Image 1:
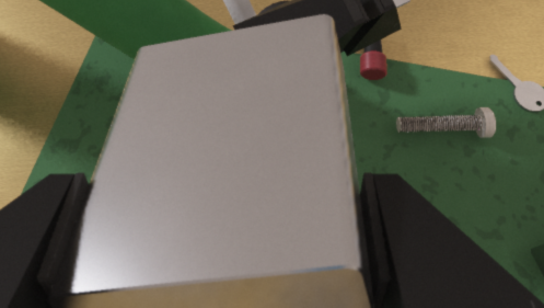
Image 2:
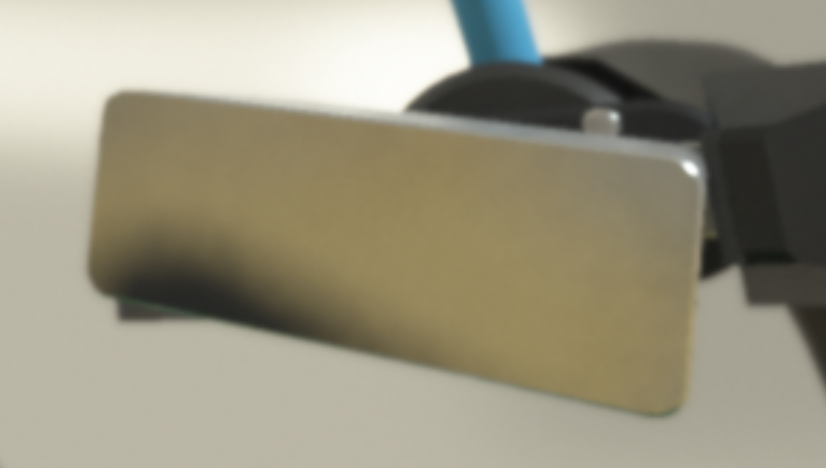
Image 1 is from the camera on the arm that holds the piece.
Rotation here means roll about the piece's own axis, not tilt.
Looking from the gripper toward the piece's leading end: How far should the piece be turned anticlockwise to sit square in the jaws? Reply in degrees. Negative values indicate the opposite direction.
-13
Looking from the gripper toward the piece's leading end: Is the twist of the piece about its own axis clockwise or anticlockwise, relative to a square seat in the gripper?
Anticlockwise
